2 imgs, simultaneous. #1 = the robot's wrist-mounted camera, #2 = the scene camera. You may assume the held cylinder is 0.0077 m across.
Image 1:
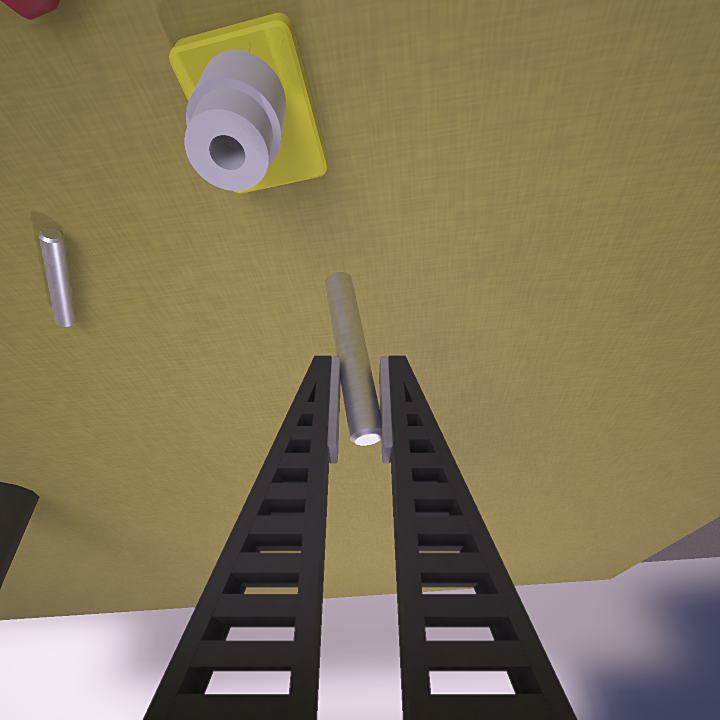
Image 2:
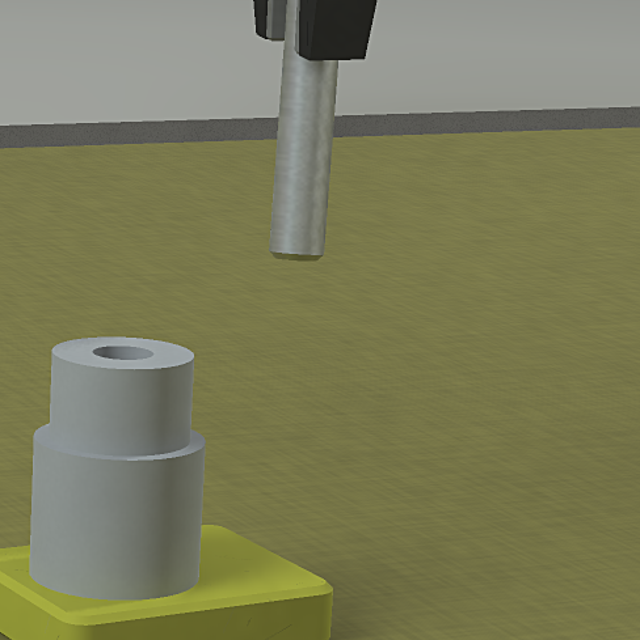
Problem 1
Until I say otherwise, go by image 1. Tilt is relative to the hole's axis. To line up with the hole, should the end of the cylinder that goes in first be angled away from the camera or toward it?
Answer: away

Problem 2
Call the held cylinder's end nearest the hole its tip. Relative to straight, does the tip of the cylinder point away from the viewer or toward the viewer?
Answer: toward

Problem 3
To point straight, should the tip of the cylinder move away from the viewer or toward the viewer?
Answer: away

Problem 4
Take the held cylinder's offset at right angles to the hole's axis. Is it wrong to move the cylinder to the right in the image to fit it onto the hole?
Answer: Yes

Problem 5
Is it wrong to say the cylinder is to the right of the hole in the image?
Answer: No

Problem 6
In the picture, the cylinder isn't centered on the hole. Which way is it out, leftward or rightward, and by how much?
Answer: Rightward, 31 mm

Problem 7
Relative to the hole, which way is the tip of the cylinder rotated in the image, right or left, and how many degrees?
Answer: Left, 8 degrees

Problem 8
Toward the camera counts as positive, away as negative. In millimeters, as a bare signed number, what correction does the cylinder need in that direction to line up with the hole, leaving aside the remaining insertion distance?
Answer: 26

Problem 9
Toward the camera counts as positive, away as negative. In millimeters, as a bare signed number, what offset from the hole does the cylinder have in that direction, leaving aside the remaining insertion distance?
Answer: -26
